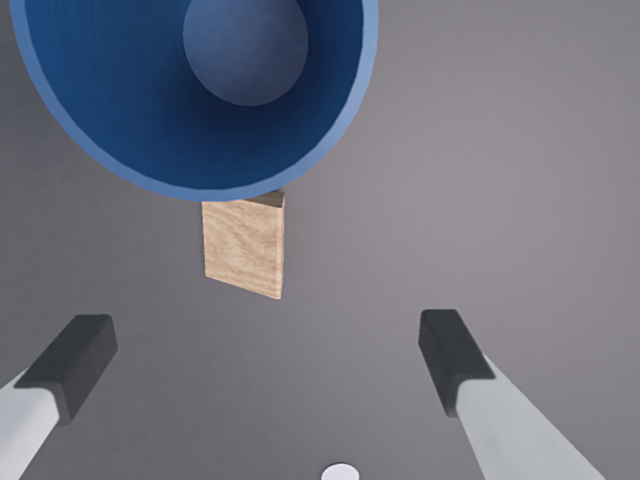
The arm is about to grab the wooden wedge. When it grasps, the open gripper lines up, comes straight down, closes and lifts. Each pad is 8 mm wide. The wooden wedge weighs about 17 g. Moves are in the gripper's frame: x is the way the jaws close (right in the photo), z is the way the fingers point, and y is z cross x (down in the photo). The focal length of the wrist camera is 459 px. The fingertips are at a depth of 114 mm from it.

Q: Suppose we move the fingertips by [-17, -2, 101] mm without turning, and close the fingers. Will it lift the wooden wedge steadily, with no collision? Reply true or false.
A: false

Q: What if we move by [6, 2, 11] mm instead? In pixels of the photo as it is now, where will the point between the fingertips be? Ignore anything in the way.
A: [294, 314]

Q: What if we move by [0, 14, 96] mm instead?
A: [286, 239]

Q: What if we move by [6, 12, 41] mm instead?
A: [295, 293]

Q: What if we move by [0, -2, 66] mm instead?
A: [281, 230]

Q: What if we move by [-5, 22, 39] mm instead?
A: [264, 322]

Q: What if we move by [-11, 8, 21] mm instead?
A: [239, 314]

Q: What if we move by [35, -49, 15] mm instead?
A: [412, 120]

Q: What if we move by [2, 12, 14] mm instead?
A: [281, 340]
